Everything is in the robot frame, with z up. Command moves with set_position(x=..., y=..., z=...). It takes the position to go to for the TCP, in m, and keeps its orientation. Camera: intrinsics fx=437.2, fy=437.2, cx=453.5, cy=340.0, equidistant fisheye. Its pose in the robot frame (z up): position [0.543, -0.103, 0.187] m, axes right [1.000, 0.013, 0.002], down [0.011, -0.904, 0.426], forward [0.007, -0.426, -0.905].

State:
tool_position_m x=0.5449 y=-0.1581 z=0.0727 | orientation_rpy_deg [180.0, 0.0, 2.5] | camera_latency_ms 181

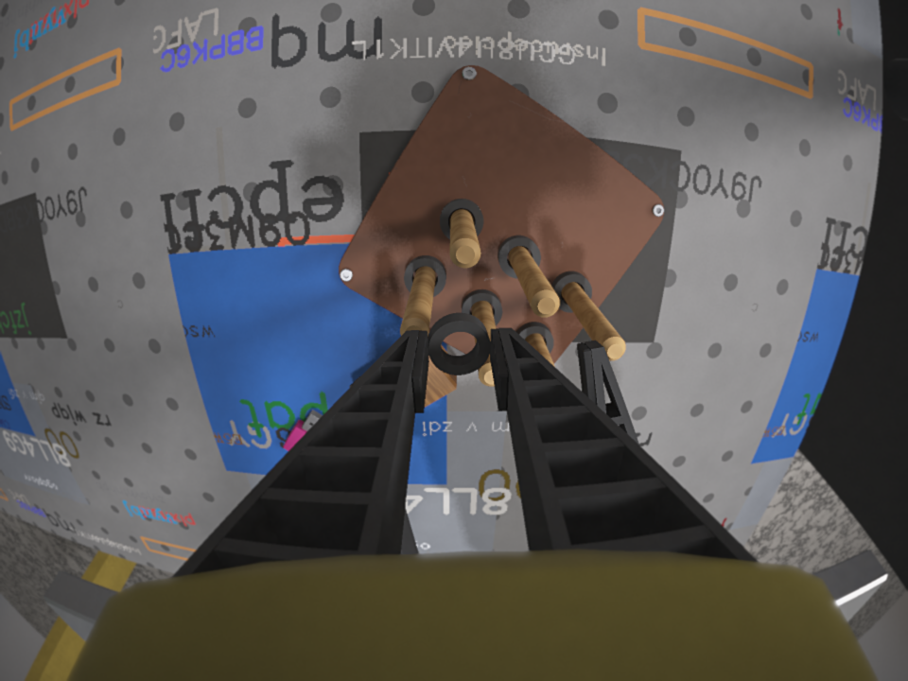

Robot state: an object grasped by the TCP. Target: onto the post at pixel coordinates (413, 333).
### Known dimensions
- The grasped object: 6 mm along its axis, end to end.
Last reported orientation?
[180.0, 0.0, 2.5]
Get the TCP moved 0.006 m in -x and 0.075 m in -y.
set_position(x=0.5389, y=-0.2331, z=0.0727)
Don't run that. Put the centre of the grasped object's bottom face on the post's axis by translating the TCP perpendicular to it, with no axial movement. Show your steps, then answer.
Now at x=0.5449 y=-0.1581 z=0.0727
Move by x=-0.0134 y=0.0002 z=0.0000
x: 0.5449 - 0.0134 = 0.5315
y: -0.1581 + 0.0002 = -0.1579
z: 0.0727 + 0.0000 = 0.0727
Answer: set_position(x=0.5315, y=-0.1579, z=0.0727)
